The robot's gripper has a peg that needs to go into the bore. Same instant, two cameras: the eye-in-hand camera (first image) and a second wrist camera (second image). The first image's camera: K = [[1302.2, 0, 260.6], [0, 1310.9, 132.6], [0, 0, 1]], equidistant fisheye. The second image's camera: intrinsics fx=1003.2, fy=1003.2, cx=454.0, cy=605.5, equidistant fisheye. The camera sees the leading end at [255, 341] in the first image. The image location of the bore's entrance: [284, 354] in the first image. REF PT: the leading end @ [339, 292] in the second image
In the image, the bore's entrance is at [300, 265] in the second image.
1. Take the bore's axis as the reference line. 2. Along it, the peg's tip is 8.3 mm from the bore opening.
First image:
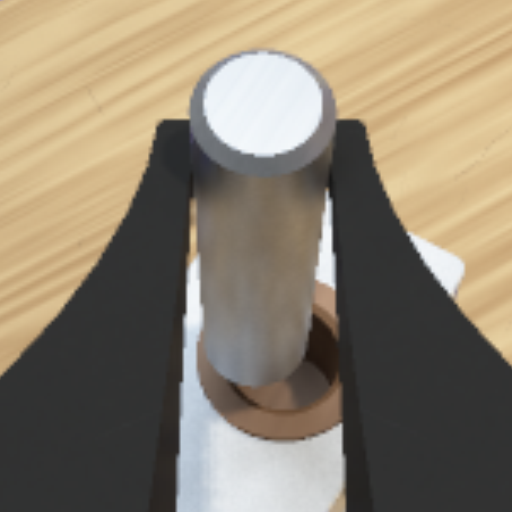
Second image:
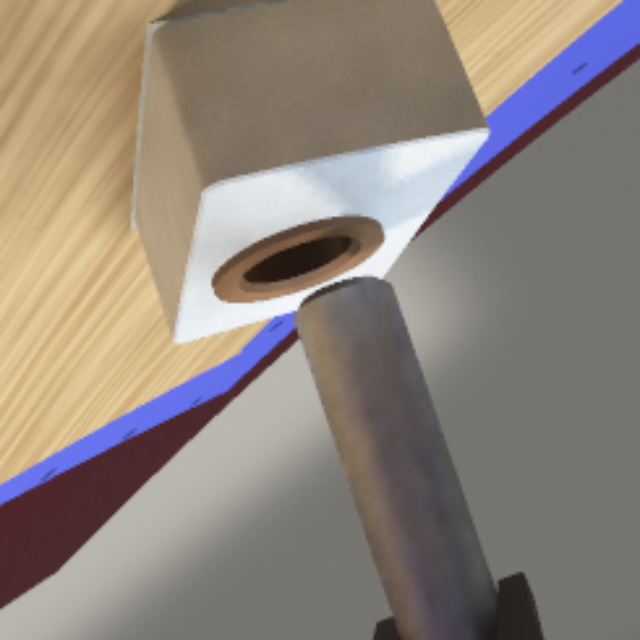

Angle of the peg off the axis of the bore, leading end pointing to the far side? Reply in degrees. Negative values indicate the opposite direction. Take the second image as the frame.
0

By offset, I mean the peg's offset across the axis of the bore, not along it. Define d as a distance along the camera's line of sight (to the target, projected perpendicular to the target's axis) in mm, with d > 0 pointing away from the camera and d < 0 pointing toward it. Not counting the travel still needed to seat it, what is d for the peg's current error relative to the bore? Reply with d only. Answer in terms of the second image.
-1.8

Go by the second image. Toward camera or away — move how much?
1.8 mm away from the camera.

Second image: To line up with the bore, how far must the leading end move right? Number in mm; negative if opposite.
-5.2

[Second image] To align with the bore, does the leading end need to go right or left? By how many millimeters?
5.2 mm left
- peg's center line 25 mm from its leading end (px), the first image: [257, 286]
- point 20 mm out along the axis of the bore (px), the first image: [286, 313]
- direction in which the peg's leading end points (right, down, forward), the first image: [-0.02, 0.50, 0.86]
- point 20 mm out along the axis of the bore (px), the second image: [334, 362]
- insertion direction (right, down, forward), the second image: [-0.34, -0.94, -0.06]
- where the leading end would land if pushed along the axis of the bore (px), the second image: [325, 253]
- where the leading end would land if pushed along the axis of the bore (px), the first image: [255, 357]
